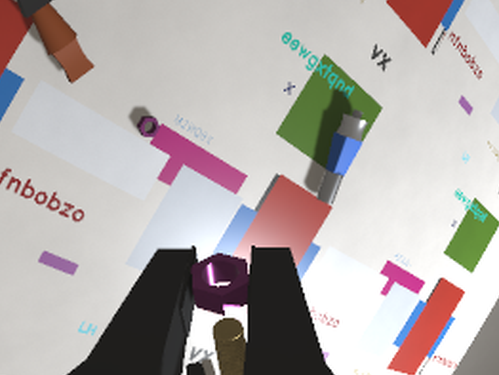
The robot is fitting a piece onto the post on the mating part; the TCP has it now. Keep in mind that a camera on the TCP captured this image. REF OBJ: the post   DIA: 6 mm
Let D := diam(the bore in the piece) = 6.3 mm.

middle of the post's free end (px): (227, 328)
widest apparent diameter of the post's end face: 31 px
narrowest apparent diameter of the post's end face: 23 px
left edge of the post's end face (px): (212, 330)
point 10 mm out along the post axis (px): (222, 289)
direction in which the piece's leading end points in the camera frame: [0.01, 0.85, 0.53]
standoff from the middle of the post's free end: 9 mm
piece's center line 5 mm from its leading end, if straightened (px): (220, 273)
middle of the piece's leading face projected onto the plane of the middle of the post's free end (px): (227, 328)
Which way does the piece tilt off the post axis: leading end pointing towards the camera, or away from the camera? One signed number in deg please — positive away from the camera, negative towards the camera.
0
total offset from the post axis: 0 mm
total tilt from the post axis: 0 deg
